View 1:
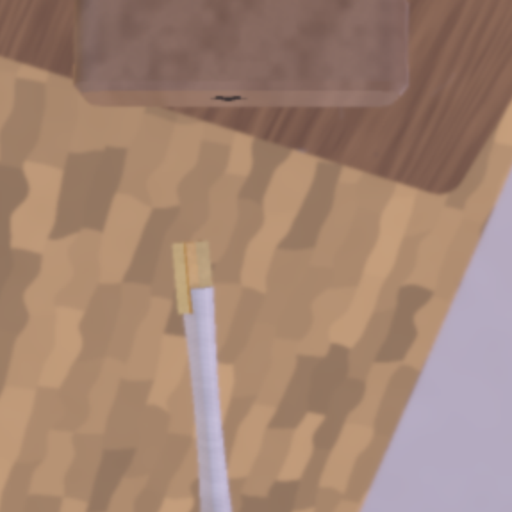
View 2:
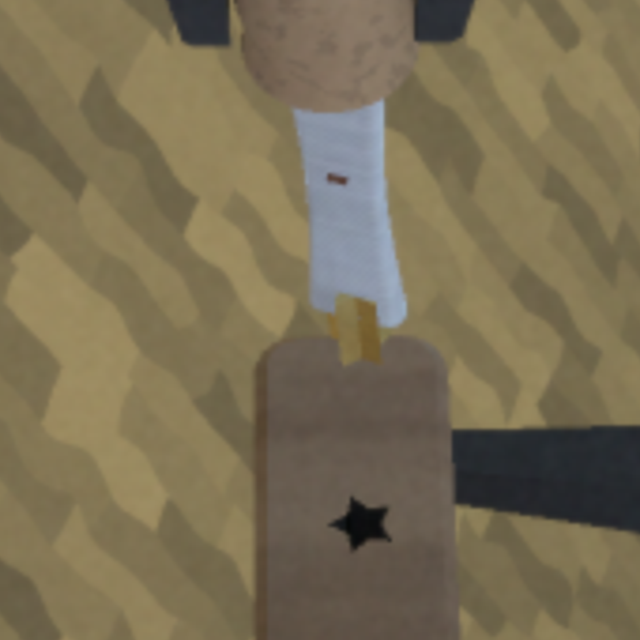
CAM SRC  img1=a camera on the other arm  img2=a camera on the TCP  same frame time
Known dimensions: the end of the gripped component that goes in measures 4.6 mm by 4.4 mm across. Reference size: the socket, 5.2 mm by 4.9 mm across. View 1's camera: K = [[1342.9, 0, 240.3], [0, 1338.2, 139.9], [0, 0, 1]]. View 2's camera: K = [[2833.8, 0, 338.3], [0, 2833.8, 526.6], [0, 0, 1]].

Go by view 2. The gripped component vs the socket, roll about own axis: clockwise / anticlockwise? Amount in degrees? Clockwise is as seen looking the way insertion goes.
clockwise, 19 deg
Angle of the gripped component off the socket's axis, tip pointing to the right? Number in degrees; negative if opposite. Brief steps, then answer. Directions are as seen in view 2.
Tip at (362, 343)
30 mm back along its center line: (336, 101)
If it were straight, that would be at (365, 66)
The difference has a component of 27.9 px to the left
At about 15.81 px/mm, that's 27.9 / 15.81 = 1.8 mm
Its rear end leans asin(1.8 / 30) = 3° that way, so its tip points to the right
Answer: 3
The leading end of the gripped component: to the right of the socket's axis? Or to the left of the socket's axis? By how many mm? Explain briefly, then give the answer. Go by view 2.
Tip at (362, 343), socket at (362, 524)
Gap along the axis ≈ 17.7 mm
Pushed straight in, it lands at (360, 476)
Its miss has a component of 2.7 px to the left
Scale that way ≈ 12.93 px/mm
Offset = 2.7 / 12.93 = 0.2 mm
Answer: left, 0.2 mm
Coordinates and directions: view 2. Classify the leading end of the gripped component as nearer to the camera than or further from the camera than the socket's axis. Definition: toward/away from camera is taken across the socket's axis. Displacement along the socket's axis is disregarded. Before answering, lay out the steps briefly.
View 2: tip at (362, 343), socket at (362, 524)
View 1: tip at (192, 242), socket at (228, 98)
Let g be the gap along the axis, d the offset away from view 2's camera, and s the offset to the right in view 2
s ≈ -0.2 mm
In view 2 it looks 13.1 mm out along the axis: 0.53 g + 0.85 d = 13.1
In view 1 it looks 17.5 mm out along the axis: 0.99 g - 0.15 s = 17.5
Solving: g = 17.6 mm, d = 4.4 mm
Answer: further
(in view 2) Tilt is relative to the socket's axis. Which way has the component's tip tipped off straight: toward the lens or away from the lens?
Away from the lens, by 5°.
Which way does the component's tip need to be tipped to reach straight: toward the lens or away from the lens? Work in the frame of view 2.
Toward the lens, by 5°.
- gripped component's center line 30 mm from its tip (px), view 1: (214, 489)
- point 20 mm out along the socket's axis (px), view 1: (228, 261)
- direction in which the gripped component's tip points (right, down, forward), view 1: [-0.09, -0.99, 0.05]
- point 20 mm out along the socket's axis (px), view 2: (364, 374)
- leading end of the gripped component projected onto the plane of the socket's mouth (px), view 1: (192, 98)
